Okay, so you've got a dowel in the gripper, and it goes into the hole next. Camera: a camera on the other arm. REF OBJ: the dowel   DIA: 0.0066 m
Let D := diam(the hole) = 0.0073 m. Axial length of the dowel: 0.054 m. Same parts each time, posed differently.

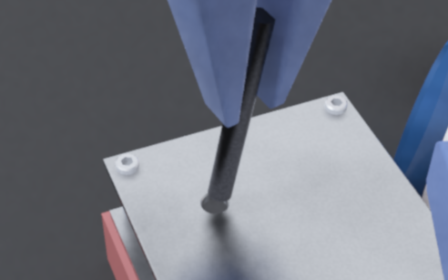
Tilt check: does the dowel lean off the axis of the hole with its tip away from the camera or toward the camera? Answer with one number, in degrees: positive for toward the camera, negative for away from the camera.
6

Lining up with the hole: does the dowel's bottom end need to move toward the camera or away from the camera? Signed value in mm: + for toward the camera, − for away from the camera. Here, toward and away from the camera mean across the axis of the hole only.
-1

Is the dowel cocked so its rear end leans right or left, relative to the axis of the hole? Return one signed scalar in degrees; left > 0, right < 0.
-8
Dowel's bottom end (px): [219, 193]
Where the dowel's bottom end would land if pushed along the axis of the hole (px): [219, 206]

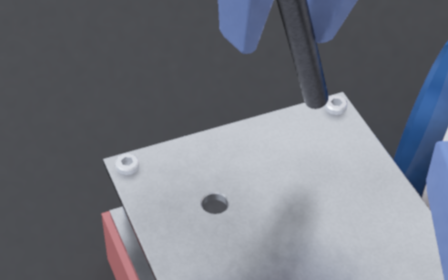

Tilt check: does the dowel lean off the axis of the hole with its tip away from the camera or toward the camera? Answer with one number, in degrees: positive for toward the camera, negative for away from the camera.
-17

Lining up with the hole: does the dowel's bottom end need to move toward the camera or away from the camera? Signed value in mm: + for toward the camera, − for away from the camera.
22

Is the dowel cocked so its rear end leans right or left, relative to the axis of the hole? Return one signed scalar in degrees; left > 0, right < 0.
13
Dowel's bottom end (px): [316, 98]
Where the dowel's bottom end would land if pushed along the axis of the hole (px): [308, 153]

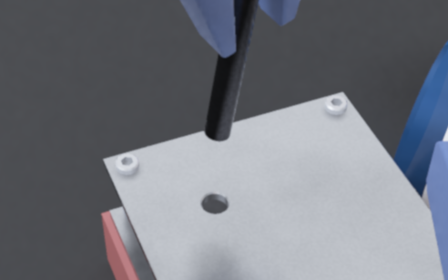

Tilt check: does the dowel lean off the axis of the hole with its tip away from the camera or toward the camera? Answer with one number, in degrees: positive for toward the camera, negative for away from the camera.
5

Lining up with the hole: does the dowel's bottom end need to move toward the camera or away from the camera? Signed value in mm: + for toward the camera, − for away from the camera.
0

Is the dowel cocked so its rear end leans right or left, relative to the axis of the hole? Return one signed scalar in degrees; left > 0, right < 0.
-7
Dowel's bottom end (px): [217, 132]
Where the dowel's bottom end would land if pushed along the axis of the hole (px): [215, 203]

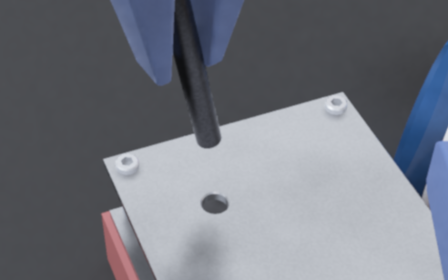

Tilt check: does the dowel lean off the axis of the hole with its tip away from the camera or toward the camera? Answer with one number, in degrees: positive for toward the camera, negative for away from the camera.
-6

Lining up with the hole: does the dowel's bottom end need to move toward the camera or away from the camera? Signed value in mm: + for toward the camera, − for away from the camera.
3

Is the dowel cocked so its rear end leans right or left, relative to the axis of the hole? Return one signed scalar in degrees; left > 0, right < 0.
10
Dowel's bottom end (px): [208, 138]
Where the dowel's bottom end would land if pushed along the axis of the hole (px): [207, 193]

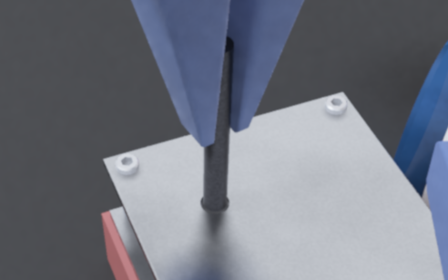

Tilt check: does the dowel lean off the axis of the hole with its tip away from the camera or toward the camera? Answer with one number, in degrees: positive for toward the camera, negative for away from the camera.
0

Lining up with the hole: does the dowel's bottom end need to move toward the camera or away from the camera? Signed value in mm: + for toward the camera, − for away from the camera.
0

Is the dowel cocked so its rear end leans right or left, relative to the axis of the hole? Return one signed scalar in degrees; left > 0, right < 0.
0
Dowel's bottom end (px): [215, 202]
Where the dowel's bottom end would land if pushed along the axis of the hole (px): [215, 202]

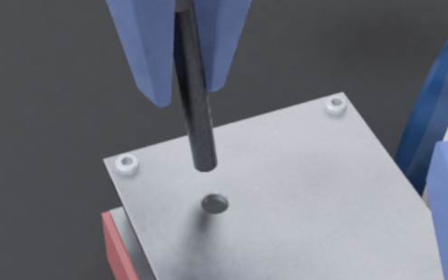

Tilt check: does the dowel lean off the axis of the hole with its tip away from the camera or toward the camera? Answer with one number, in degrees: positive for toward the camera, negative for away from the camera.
-4

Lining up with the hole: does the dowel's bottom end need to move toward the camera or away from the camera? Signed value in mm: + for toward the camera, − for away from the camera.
5

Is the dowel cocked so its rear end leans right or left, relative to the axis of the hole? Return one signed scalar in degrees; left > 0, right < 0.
7
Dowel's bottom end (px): [205, 162]
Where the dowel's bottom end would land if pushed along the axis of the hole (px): [205, 188]

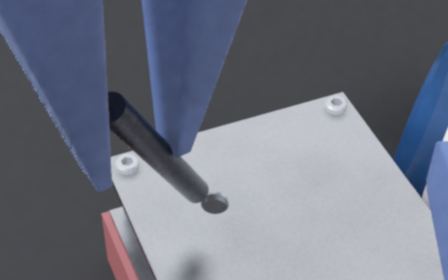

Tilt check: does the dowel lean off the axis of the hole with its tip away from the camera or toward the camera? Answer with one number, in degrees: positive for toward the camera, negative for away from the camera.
-23

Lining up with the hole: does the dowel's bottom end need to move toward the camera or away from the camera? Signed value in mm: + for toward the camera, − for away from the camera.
-9

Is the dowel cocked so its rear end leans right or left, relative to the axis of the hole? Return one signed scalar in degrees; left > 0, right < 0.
18
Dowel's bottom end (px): [196, 190]
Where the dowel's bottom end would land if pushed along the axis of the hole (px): [196, 228]

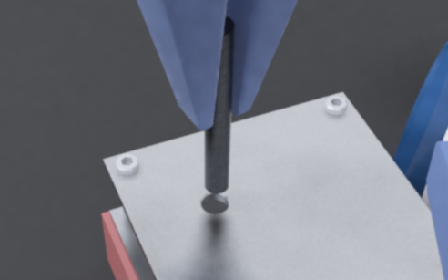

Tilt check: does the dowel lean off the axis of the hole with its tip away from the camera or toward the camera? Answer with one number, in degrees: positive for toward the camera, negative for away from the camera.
-3

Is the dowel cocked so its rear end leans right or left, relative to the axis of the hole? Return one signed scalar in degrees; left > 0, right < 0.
0
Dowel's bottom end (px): [216, 184]
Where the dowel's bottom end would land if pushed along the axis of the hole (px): [216, 202]
